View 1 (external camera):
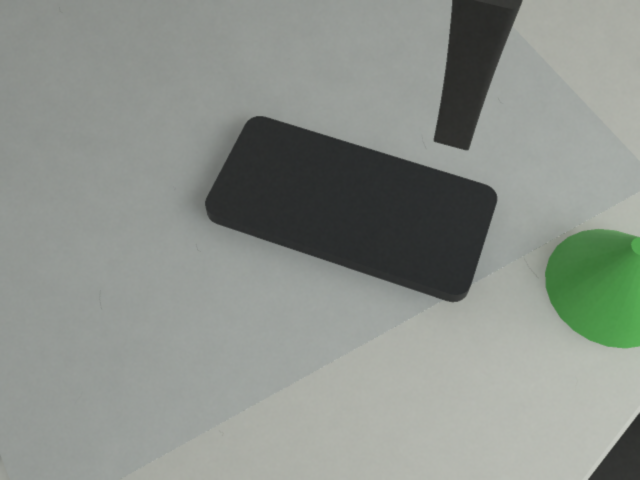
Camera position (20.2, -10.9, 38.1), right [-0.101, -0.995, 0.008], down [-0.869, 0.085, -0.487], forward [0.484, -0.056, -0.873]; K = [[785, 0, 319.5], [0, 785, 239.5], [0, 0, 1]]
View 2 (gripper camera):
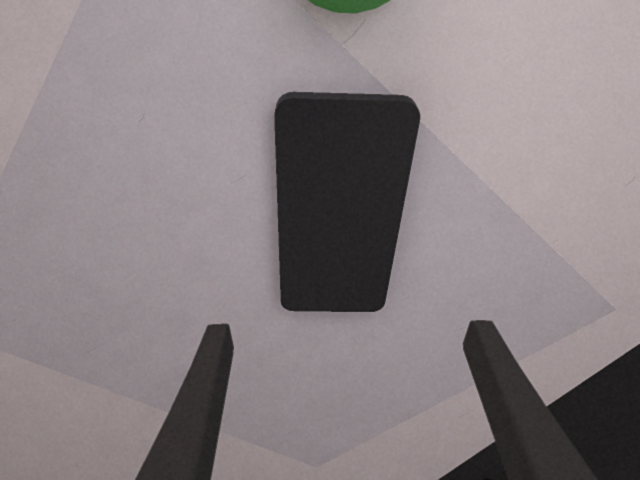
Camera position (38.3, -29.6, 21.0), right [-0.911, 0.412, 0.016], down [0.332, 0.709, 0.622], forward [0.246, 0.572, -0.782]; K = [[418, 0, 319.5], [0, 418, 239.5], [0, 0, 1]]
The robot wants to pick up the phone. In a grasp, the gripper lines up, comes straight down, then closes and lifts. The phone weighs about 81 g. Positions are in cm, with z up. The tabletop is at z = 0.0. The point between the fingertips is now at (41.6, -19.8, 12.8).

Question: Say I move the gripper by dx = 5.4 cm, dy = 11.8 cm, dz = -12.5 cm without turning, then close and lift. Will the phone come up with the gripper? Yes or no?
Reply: No

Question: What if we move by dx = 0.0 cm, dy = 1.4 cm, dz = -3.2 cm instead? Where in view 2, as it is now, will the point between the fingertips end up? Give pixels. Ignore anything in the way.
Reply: (357, 289)

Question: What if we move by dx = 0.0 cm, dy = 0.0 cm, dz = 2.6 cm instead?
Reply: (356, 413)

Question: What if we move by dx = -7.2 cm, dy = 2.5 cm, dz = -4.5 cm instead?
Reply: (538, 226)

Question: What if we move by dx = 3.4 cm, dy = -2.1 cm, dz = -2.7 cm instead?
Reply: (231, 264)

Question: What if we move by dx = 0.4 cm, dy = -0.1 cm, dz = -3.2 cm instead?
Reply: (332, 266)

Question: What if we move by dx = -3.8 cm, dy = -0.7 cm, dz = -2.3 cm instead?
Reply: (447, 231)

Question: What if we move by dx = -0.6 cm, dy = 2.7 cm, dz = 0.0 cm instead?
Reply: (394, 375)

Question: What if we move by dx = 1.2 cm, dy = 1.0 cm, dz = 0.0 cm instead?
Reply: (327, 362)
